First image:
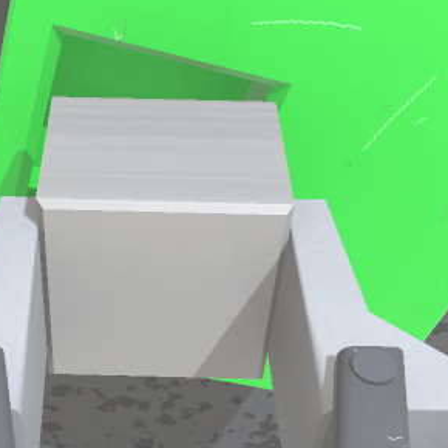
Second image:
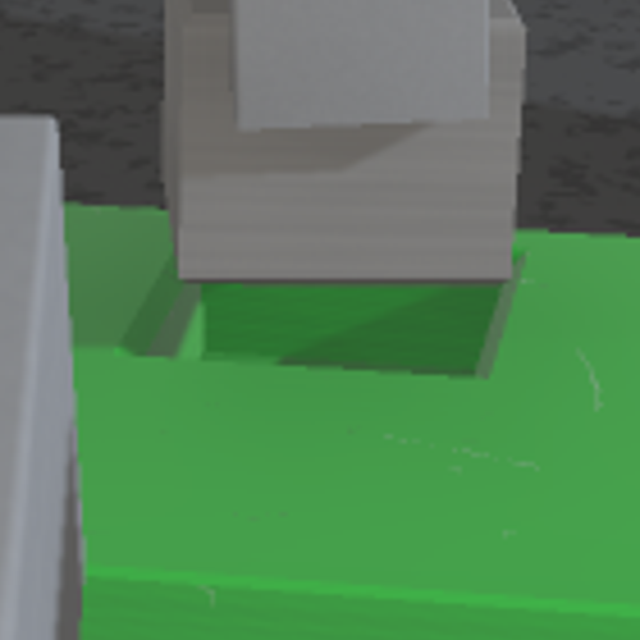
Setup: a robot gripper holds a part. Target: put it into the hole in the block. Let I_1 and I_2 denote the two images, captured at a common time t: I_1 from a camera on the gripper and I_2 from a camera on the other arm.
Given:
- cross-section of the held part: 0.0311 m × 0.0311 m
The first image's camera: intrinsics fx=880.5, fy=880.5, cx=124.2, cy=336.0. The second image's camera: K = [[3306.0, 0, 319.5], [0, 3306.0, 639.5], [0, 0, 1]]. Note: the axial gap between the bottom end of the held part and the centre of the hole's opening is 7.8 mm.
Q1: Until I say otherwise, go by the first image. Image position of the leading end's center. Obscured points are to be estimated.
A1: (159, 187)
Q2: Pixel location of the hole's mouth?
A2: (141, 155)
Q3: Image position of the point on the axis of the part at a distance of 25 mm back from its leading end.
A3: (159, 298)
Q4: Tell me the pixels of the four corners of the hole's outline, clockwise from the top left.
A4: (63, 40), (273, 92), (204, 249), (23, 211)
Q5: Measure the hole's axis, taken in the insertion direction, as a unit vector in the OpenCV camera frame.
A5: [0.01, -0.73, 0.68]
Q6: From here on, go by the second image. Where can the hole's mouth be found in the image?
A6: (329, 299)
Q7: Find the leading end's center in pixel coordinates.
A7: (329, 234)
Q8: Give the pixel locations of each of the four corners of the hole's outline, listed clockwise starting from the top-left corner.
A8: (201, 236), (507, 254), (470, 369), (138, 347)
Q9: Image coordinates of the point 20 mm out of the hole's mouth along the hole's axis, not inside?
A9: (330, 104)
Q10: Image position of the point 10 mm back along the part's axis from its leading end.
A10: (333, 134)
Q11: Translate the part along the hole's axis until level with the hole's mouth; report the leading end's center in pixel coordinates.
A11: (328, 309)
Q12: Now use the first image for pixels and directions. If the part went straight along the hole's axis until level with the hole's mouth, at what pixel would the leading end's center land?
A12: (158, 157)
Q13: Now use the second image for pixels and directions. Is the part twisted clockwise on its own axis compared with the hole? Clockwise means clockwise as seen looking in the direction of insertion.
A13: no
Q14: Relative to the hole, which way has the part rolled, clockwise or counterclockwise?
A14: counterclockwise
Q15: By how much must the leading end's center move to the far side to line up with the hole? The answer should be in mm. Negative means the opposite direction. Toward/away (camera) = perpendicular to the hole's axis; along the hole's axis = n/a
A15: 2.8
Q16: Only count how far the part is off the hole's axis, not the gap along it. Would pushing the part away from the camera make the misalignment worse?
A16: No
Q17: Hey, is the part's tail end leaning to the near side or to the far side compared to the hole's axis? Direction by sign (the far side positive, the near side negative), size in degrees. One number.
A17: 1
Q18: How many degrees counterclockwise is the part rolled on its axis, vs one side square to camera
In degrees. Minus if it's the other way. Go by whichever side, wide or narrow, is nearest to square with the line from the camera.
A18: 6
